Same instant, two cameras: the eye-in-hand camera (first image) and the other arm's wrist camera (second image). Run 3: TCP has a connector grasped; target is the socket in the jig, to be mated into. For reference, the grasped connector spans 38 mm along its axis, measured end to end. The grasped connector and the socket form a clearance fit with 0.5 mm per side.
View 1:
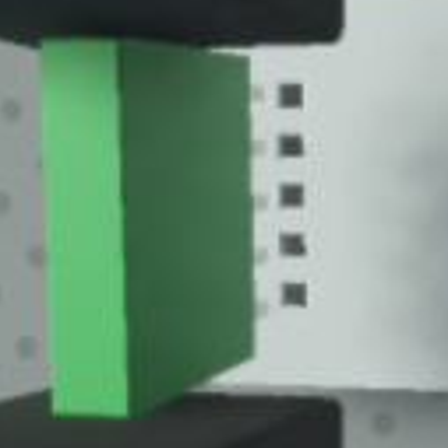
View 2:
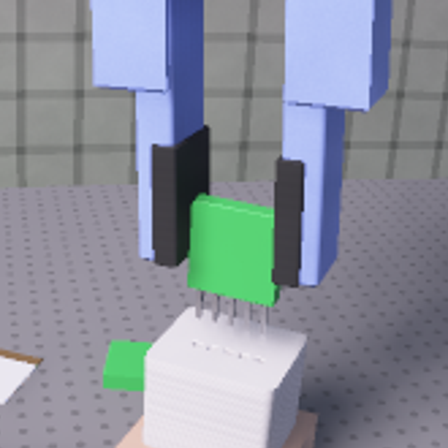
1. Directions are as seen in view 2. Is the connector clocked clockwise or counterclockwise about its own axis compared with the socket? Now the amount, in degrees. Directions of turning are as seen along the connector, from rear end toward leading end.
0 degrees

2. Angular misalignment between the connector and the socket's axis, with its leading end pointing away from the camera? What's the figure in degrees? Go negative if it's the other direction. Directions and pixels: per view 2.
0

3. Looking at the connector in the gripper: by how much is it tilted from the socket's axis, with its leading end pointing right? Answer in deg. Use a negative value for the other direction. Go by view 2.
0
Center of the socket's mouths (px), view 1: (292, 196)
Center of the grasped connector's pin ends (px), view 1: (259, 201)
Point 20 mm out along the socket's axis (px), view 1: (225, 207)
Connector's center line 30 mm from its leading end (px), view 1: (131, 222)
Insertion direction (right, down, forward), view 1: [0.27, -0.11, 0.96]
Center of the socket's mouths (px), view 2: (228, 352)
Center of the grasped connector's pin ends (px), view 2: (230, 325)
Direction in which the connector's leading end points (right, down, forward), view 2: [-0.04, 0.91, 0.42]
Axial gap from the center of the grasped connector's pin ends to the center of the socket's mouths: 9.5 mm
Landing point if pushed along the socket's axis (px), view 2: (227, 352)
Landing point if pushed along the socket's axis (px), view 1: (289, 196)

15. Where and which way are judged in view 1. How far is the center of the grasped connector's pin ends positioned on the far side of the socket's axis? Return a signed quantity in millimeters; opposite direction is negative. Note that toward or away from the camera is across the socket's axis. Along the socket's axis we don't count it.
0.3

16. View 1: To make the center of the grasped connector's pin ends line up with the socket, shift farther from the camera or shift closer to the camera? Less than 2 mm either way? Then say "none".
none

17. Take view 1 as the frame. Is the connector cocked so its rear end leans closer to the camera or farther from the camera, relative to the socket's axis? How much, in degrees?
0 degrees
